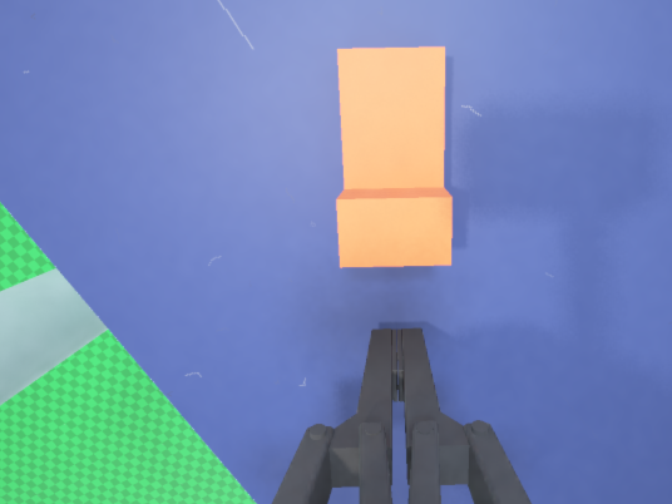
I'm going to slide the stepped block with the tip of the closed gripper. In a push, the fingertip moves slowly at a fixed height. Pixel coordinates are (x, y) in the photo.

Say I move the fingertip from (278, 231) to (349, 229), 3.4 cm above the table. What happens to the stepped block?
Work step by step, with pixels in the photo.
In the photo, it goes mostly right.
The center of mass is at (393, 172). Projected to the push's height, it's at (393, 178).
The push's line passes below the center of mass.
Pushing right, below the center of mass, turns it counterclockwise.
Answer: It slides, and turns counterclockwise by about 15° (seen from above).
